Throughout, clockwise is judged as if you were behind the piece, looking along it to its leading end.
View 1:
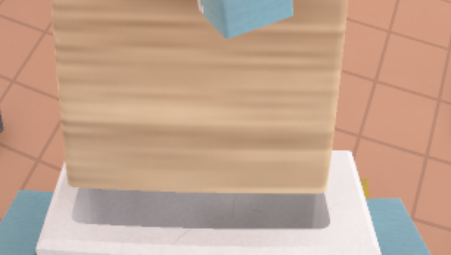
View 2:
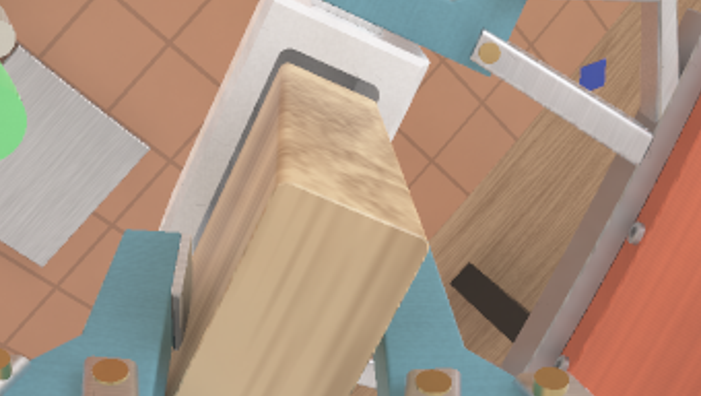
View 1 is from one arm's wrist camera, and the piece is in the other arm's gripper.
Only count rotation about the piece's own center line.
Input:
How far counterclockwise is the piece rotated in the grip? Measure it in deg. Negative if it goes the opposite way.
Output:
-22.3

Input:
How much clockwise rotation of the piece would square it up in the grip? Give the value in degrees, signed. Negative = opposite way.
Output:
-22.3
